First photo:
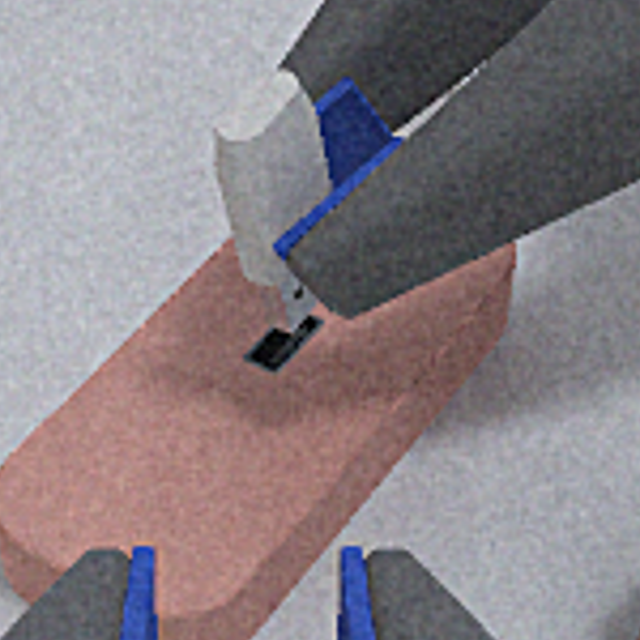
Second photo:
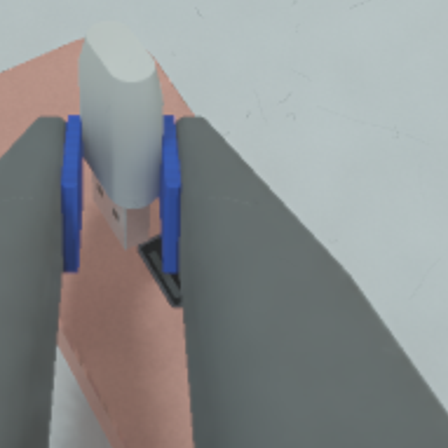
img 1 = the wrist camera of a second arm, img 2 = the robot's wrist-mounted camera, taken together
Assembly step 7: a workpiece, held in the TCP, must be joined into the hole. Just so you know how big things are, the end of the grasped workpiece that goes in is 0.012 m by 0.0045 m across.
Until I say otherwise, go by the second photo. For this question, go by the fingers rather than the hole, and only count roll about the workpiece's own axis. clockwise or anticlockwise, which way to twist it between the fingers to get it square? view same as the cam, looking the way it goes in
clockwise
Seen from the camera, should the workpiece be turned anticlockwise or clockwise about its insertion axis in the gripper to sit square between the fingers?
Clockwise
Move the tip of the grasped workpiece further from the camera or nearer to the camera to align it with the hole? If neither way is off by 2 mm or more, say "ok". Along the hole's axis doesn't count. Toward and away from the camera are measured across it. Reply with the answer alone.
ok
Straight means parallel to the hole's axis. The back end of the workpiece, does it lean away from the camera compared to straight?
Yes
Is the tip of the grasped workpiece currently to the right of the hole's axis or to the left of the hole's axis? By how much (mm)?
8 mm left
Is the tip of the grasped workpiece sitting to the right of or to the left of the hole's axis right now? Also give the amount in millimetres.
8 mm left
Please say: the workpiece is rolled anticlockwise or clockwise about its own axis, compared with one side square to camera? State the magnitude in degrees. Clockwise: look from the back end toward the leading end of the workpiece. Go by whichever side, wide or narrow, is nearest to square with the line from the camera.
27 degrees anticlockwise
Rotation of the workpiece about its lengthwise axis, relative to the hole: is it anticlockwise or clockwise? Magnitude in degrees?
1 degree clockwise
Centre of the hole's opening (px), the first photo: (284, 339)
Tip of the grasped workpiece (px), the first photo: (303, 301)
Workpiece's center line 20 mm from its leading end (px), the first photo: (280, 202)
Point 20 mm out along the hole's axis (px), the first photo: (284, 243)
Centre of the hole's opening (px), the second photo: (169, 270)
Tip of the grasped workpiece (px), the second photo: (120, 219)
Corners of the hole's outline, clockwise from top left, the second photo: (139, 247), (164, 235), (201, 292), (175, 306)
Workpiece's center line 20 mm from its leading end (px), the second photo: (120, 135)
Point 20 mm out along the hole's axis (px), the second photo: (172, 215)
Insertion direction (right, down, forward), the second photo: [0.01, 0.57, 0.82]
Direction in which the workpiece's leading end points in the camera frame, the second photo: [0.00, 0.70, 0.71]
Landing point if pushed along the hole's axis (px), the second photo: (121, 263)
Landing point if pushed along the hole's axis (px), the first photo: (301, 378)
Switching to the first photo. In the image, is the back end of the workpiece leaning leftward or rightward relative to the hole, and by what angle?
Leftward, 9°
